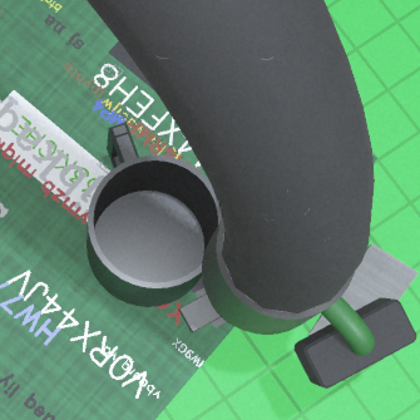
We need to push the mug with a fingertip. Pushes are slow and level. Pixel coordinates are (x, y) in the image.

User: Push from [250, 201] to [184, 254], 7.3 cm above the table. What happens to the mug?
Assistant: It slides, and turns clockwise by about 35° (seen from above).
